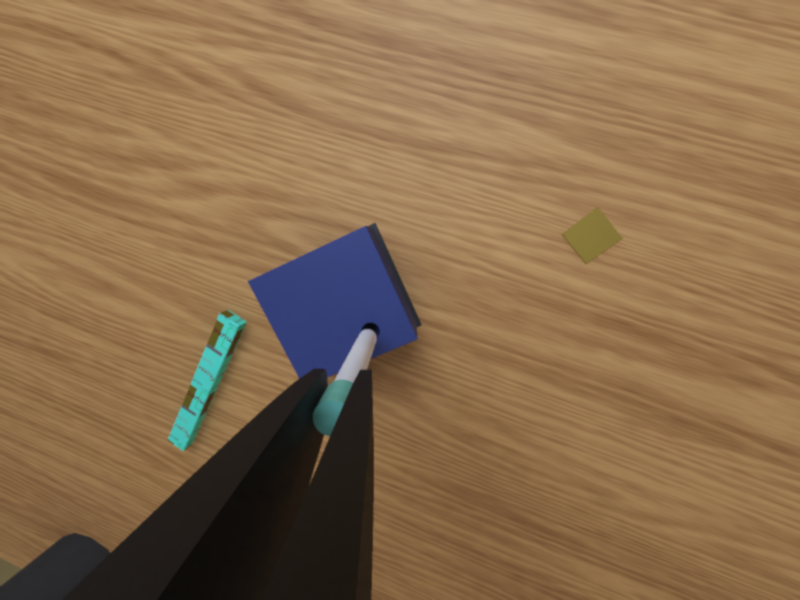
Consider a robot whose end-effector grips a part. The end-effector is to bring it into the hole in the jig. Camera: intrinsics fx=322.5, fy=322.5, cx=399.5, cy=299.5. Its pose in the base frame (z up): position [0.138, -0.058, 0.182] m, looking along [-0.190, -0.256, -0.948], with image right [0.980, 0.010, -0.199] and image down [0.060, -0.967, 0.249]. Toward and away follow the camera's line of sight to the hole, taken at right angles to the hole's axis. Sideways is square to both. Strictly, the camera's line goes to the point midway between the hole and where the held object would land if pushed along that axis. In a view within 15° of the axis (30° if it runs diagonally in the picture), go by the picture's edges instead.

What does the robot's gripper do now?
It's lined up and straight, so guide it straight in.
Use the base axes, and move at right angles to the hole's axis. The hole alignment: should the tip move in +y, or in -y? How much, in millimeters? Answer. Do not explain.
0 mm
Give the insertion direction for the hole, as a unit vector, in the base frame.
[-0.17, -0.08, -0.98]
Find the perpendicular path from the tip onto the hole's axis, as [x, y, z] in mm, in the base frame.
[0.0, -0.1, 0.0]
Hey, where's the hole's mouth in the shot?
(370, 331)
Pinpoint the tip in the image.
(367, 337)
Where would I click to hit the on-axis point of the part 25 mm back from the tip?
(359, 356)
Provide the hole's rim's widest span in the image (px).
18 px
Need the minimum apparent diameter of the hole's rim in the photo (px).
17 px
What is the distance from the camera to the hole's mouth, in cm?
16.3 cm
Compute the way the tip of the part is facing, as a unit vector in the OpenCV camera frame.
[0.03, -0.18, 0.98]
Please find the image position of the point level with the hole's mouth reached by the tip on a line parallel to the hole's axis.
(370, 331)
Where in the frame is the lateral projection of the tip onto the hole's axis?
(367, 337)
